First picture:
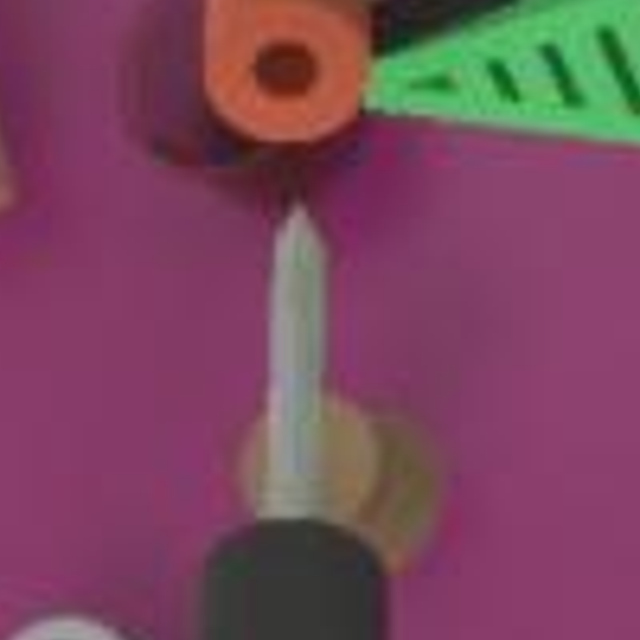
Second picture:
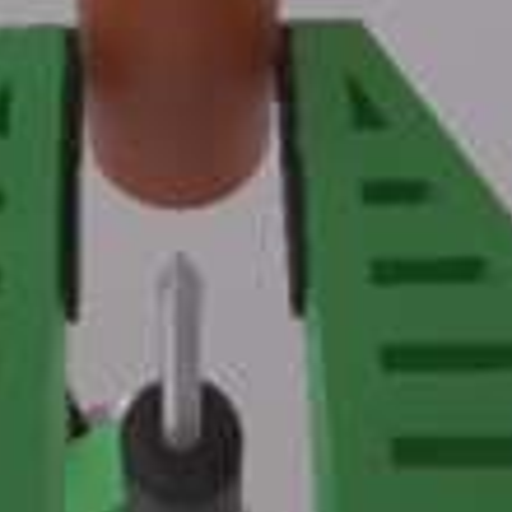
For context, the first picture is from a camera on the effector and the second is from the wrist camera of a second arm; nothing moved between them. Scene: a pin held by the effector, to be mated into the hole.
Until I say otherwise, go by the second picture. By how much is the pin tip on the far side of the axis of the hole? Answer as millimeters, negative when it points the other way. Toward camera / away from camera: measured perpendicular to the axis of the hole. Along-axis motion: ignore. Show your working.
The second picture: tip at [180, 254], hole at [178, 121]
The first picture: tip at [299, 205], hole at [286, 72]
Let g be the gap along the axis, d the offset away from the second picture's camera, and s the offset to the right in the second picture
s ≈ 0.1 mm
In the second picture it looks 10.0 mm out along the axis: 0.48 g - 0.88 d = 10.0
In the first picture it looks 9.6 mm out along the axis: 0.55 g + 0.4 d + 0.73 s = 9.6
Solving: g = 18.3 mm, d = -1.4 mm
Answer: -1.4

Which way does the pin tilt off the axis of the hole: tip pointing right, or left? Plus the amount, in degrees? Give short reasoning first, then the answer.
Tip at [180, 254]
50 mm back along its center line: [181, 479]
If it were straight, that would be at [181, 479]
The difference has a component of 0.0 px right
At about 10.06 px/mm, that's 0.0 / 10.06 = 0.0 mm
Its rear end leans asin(0.0 / 50) = 0° that way
Answer: 0°

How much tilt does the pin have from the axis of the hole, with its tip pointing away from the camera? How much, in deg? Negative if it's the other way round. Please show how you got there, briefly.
Tip at [180, 254]
50 mm back along its center line: [181, 479]
If it were straight, that would be at [181, 479]
The difference has a component of 0.0 px away from the camera
At about 10.88 px/mm, that's 0.0 / 10.88 = 0.0 mm
Its rear end leans asin(0.0 / 50) = 0° that way
Answer: 0
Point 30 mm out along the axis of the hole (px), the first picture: [280, 309]
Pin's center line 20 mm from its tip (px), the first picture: [296, 382]
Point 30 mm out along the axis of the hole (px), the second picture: [179, 300]
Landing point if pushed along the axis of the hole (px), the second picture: [179, 138]
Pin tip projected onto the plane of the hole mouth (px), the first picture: [301, 66]

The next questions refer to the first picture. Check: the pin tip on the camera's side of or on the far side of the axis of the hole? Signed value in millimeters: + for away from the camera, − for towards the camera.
-0.6
